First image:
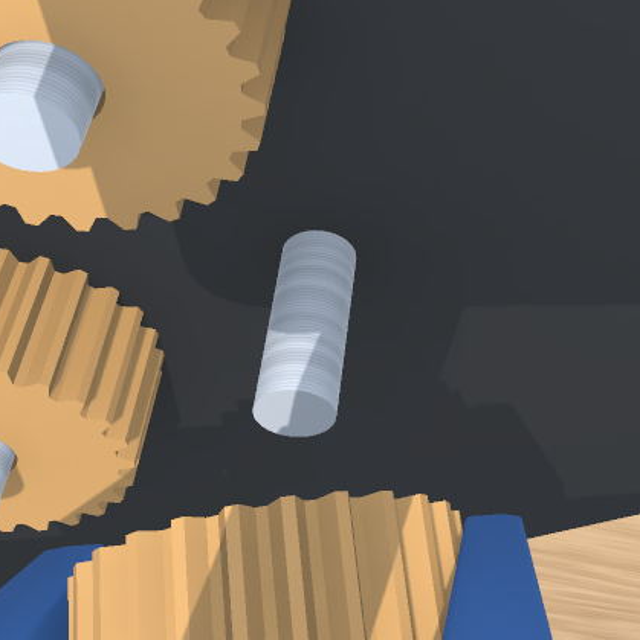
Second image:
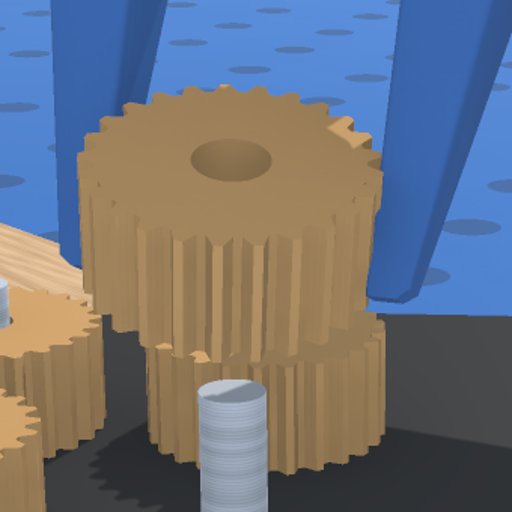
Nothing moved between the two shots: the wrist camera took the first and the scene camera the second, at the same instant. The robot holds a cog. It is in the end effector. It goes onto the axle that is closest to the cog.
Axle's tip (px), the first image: (294, 414)
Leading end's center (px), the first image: (273, 552)
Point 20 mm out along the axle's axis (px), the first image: (267, 588)
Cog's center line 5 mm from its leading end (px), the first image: (278, 604)
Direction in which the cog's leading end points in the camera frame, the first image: [-0.21, -0.85, 0.48]
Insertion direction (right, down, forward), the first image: [-0.04, -0.70, 0.71]
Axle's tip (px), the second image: (232, 390)
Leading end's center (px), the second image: (229, 272)
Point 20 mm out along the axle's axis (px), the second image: (229, 243)
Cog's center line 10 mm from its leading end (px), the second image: (230, 207)
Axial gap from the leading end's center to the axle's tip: 16 mm
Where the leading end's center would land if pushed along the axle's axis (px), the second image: (231, 391)
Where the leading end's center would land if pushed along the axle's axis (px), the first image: (295, 415)

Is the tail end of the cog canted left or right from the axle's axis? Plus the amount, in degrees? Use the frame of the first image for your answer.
13 degrees right

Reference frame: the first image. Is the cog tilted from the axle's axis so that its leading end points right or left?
Left

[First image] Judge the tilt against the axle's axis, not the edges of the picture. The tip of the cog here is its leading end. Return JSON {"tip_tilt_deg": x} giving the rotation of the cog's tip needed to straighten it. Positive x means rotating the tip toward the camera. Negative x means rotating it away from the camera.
{"tip_tilt_deg": -13}
